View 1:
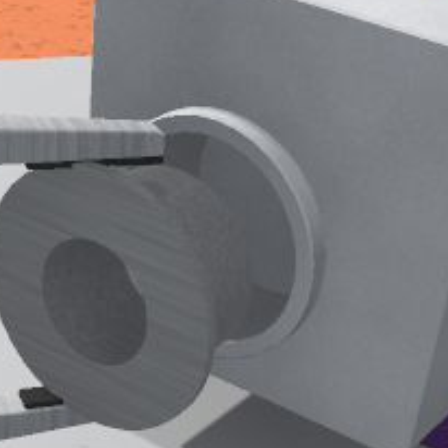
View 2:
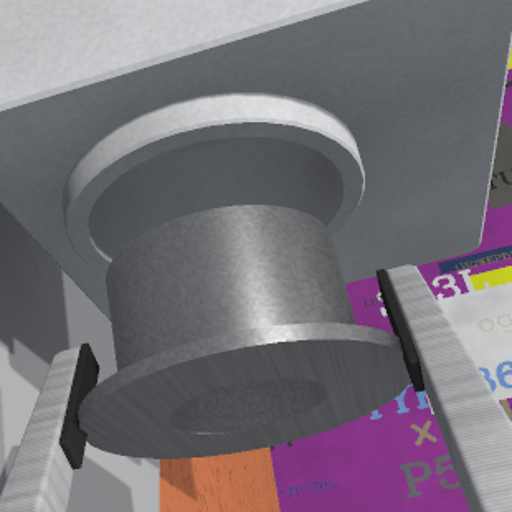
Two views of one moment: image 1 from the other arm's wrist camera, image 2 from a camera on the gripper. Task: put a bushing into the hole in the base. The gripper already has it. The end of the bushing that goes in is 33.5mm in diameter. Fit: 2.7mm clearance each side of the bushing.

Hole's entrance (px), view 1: (203, 242)
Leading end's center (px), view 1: (171, 261)
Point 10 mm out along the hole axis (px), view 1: (170, 259)
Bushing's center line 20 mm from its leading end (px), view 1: (99, 300)
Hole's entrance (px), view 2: (217, 217)
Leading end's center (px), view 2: (220, 268)
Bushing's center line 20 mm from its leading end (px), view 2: (245, 397)
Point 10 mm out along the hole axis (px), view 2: (228, 275)
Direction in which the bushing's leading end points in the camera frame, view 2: [-0.17, -0.90, 0.41]
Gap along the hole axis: 8.8 mm
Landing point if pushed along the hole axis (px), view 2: (210, 217)
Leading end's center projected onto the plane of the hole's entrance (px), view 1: (200, 245)
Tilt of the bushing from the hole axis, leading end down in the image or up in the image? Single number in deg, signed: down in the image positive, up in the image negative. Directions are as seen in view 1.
0
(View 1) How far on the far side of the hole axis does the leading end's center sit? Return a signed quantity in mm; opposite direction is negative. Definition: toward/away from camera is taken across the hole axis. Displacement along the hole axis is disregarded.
+1.0
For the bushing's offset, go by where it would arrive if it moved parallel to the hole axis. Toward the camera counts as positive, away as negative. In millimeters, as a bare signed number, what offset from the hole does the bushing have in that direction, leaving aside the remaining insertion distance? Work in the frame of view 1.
-1.0
